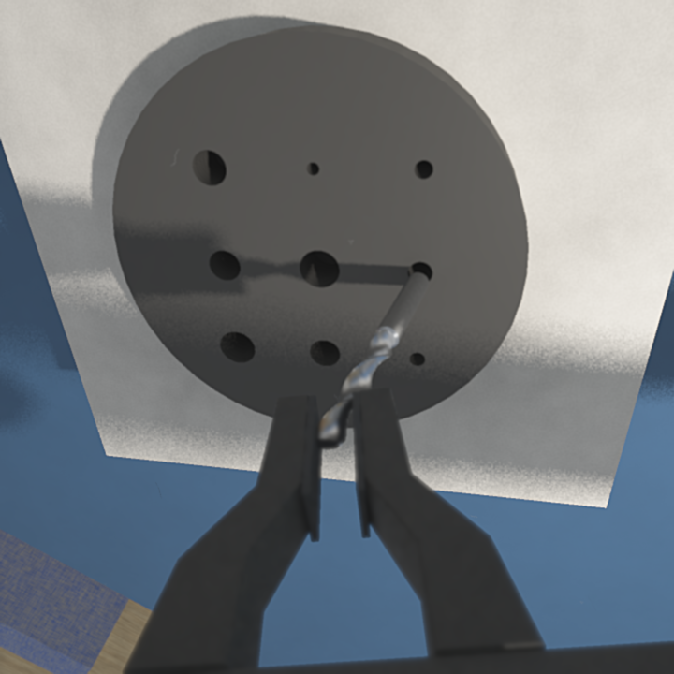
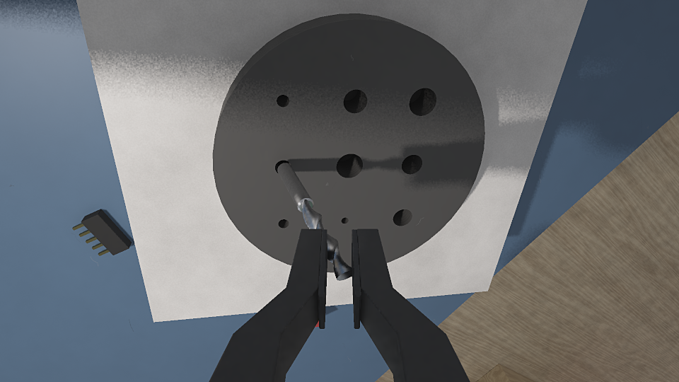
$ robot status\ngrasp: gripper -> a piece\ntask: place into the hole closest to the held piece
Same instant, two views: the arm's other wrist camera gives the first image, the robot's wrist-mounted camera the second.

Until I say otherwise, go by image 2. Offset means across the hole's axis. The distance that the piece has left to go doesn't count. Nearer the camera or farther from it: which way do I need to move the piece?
Farther from it.

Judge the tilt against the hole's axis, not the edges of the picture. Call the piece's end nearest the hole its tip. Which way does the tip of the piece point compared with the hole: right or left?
Left
